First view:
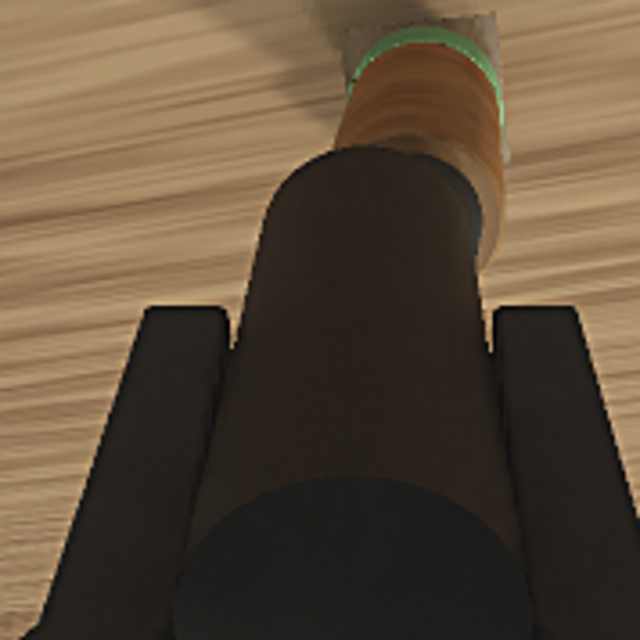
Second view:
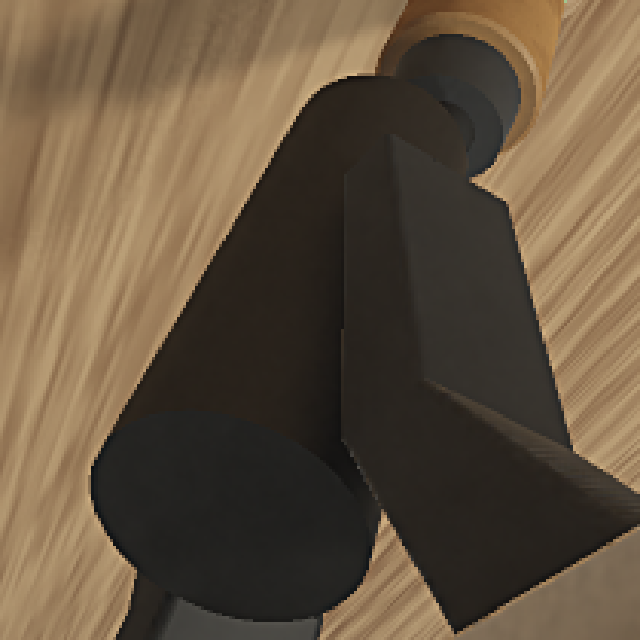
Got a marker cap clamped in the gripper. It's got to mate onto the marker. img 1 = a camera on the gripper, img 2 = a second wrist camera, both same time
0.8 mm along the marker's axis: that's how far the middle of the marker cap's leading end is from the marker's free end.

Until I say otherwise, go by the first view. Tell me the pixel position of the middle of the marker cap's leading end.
(365, 243)
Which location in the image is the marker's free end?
(401, 283)
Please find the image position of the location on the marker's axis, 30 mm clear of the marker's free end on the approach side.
(377, 474)
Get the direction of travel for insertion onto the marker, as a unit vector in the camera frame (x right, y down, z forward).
[0.07, -0.38, 0.92]
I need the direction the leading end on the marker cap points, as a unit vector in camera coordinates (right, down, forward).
[0.00, -0.38, 0.92]
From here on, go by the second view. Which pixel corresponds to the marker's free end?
(430, 158)
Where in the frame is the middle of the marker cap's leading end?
(378, 154)
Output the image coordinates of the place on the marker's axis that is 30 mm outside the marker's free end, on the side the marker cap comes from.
(354, 354)
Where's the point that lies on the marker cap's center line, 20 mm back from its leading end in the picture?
(333, 264)
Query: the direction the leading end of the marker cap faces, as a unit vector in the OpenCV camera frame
[0.22, -0.47, 0.86]
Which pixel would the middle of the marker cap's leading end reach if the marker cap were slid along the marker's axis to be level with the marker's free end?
(379, 151)
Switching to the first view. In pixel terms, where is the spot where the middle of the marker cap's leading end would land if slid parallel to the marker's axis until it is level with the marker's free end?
(366, 239)
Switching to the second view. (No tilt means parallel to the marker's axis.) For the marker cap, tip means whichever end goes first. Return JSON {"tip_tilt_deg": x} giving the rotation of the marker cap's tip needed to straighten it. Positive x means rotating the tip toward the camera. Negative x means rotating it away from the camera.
{"tip_tilt_deg": 4}
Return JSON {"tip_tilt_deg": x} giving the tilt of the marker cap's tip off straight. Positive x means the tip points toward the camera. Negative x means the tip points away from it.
{"tip_tilt_deg": -4}
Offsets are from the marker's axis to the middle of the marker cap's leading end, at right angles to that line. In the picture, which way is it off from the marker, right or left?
left
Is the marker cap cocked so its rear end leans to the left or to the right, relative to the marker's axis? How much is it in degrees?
2° right
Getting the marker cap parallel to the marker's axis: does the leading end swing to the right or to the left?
Right
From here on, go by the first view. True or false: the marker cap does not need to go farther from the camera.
False
